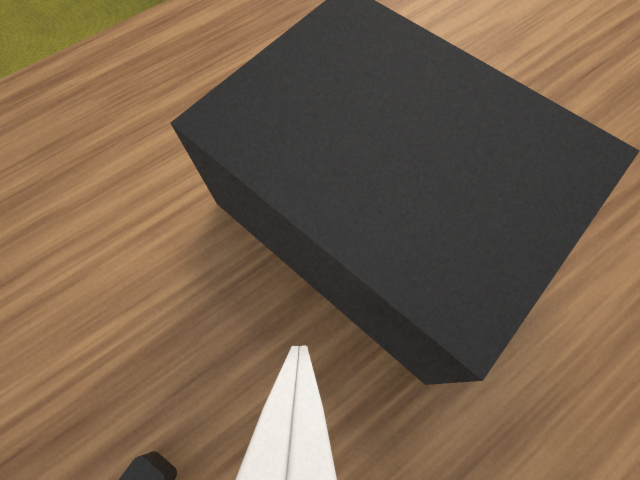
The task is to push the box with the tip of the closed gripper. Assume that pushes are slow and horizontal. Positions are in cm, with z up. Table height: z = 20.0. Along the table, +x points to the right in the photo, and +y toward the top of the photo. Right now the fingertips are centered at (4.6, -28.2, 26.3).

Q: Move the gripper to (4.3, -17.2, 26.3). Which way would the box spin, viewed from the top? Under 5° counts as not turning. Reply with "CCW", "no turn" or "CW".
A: CW

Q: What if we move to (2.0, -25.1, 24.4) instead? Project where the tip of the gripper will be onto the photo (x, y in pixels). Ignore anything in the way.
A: (249, 288)

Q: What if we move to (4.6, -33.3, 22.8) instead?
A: (302, 478)

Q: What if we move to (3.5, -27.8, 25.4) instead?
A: (275, 343)

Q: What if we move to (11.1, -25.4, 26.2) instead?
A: (452, 282)

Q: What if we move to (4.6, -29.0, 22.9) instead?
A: (303, 374)

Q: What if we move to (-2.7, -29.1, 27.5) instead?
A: (97, 373)
